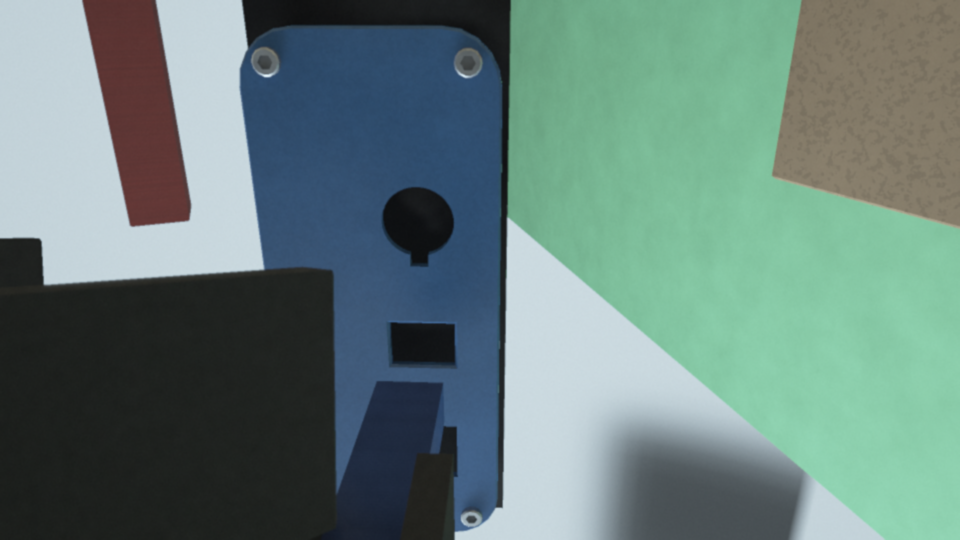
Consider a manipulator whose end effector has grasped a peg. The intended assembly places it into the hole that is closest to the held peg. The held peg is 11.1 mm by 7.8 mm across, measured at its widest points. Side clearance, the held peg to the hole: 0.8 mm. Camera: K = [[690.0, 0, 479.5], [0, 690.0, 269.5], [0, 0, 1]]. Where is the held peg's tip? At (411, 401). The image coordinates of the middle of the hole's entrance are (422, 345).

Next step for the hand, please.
It's lined up and straight, so slide it straight in.

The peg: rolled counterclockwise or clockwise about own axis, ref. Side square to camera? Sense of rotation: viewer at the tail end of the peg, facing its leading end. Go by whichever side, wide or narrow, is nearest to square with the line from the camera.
counterclockwise
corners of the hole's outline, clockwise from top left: (388, 323), (454, 324), (455, 366), (391, 365)
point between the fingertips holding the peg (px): (377, 520)
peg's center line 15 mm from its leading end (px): (396, 459)
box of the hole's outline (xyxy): [388, 323, 455, 366]
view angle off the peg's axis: 35 degrees
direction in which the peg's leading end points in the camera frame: [0.05, -0.39, 0.92]
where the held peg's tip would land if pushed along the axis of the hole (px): (424, 345)
